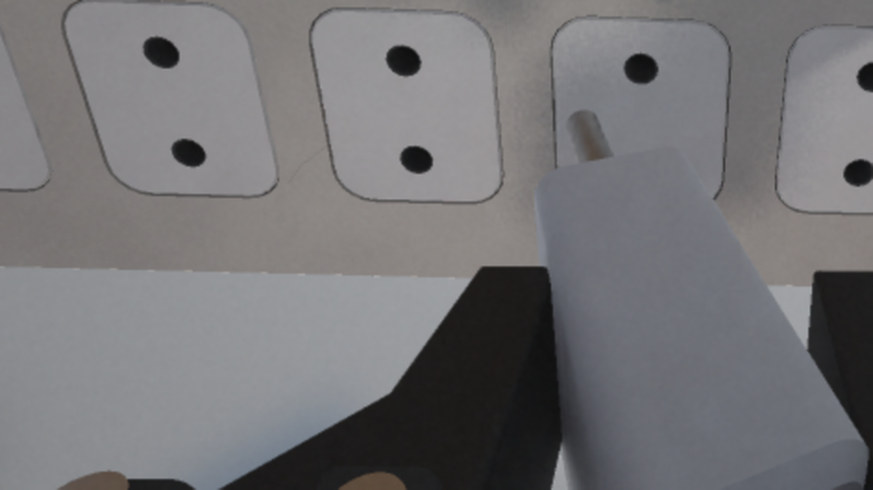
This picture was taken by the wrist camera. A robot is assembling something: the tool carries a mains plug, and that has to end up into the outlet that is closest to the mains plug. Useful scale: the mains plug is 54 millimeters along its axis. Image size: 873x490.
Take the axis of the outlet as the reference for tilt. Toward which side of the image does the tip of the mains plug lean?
Left

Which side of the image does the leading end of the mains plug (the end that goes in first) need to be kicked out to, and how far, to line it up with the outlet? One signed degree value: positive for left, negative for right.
-21°

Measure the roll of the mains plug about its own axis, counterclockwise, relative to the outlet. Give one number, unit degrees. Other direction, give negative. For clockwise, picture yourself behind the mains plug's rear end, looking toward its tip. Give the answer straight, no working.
1

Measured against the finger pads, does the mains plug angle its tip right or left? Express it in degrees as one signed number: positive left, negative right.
21
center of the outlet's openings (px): [640, 119]
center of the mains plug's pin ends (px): [583, 180]
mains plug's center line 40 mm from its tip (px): [678, 452]
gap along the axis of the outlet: 19.8 mm
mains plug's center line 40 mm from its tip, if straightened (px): [500, 476]
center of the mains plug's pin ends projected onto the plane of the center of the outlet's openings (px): [603, 110]
